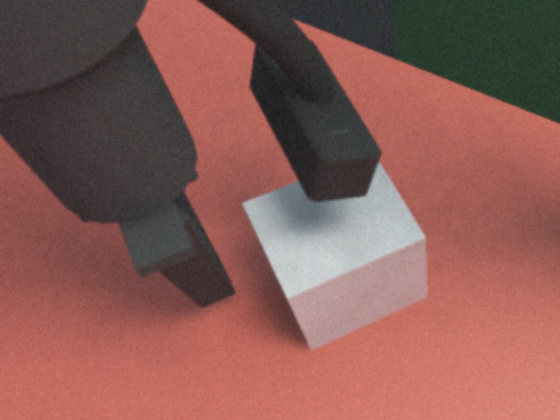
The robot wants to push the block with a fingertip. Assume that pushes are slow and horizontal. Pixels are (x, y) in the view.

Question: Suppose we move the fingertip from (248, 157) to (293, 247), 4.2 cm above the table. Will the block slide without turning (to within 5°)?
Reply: No
